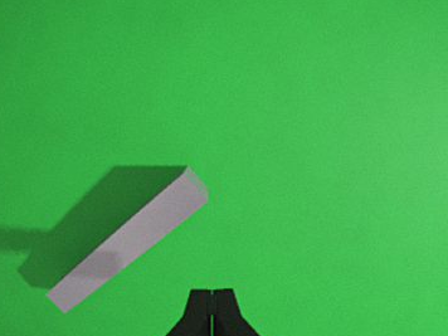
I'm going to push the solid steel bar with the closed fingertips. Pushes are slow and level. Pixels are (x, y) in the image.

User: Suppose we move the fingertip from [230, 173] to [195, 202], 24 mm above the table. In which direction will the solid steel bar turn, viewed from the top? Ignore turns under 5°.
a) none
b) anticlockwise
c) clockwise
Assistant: a
